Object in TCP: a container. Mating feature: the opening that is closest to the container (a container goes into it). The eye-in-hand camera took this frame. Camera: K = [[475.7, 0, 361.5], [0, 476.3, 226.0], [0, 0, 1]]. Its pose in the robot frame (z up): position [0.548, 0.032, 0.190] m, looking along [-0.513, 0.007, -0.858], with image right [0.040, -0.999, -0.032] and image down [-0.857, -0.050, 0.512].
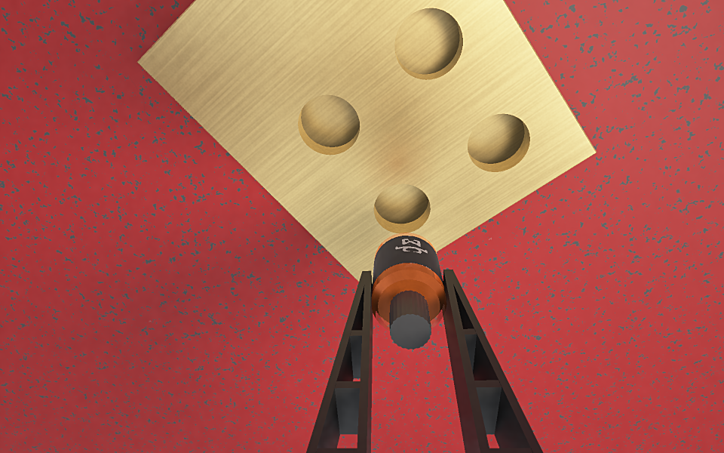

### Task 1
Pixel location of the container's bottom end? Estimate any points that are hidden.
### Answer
(405, 259)
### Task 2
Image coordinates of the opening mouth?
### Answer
(402, 209)
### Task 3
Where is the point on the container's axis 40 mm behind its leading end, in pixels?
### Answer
(410, 325)
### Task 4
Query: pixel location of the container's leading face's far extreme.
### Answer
(407, 282)
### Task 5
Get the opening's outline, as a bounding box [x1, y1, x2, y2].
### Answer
[373, 183, 430, 233]
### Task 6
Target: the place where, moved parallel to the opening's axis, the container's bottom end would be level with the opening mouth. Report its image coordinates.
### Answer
(401, 207)
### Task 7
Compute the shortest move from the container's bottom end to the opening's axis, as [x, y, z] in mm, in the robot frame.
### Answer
[-0.7, -0.3, 0.0]
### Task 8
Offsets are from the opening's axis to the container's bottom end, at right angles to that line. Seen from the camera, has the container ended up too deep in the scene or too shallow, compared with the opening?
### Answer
Too shallow
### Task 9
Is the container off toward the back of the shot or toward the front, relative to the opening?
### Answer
Toward the front
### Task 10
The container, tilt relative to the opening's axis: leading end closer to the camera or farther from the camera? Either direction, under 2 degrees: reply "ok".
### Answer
Farther
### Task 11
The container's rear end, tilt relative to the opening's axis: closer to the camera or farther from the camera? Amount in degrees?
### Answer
Closer, 10 degrees
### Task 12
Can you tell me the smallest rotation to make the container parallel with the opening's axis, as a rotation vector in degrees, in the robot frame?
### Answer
[2, -9, 0]
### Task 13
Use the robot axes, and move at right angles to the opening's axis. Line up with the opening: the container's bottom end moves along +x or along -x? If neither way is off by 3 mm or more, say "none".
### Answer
none
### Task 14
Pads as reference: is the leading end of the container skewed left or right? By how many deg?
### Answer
Right, 1 degree
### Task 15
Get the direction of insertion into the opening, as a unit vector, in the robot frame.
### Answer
[0.00, 0.00, -1.00]
